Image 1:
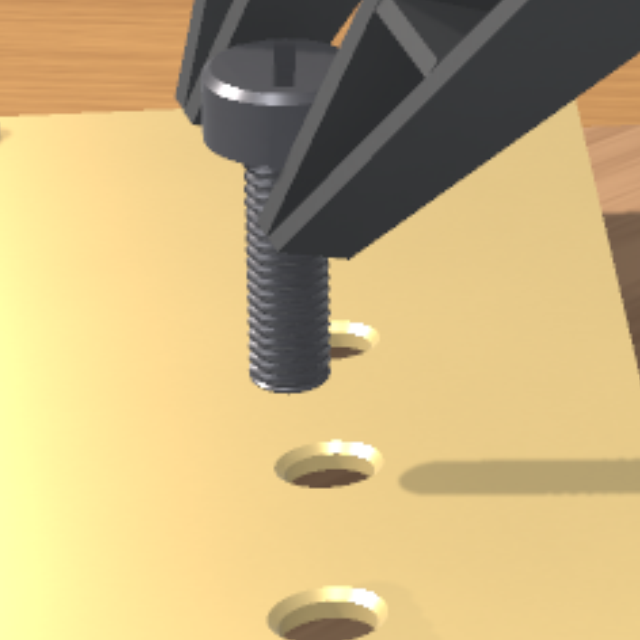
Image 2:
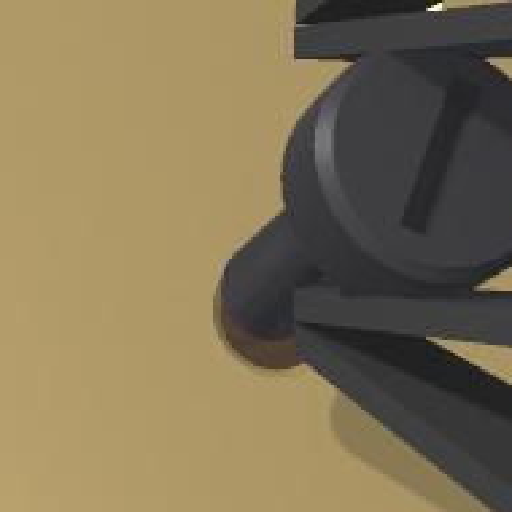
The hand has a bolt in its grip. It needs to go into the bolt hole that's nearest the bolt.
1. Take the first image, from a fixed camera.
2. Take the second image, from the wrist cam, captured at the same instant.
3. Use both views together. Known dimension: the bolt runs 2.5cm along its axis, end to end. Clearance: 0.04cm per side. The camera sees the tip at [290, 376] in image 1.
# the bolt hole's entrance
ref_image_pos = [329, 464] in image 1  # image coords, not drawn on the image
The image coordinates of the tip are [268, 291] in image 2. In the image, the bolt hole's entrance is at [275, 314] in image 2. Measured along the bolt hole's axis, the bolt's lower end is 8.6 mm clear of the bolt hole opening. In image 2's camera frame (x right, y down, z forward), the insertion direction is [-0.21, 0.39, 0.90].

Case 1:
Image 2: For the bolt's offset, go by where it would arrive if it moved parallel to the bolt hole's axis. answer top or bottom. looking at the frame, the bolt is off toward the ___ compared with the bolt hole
bottom

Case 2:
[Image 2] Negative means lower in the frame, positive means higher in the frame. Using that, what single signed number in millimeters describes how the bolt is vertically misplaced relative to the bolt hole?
-1.8 mm

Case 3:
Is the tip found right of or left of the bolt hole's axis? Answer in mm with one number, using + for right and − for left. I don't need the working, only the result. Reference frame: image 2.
-3.2

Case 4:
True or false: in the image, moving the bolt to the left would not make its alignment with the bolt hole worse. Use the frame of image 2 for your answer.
False
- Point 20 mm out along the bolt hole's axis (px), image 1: [314, 215]
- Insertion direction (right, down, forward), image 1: [-0.01, 0.94, 0.34]
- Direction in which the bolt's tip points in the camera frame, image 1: [-0.06, 0.91, 0.41]
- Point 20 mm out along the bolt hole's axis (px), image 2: [393, 190]
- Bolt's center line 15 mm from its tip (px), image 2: [364, 216]
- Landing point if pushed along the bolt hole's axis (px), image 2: [226, 338]
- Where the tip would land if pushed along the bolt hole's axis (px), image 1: [296, 482]

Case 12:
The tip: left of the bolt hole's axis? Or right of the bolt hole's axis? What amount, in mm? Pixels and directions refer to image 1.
2.4 mm left
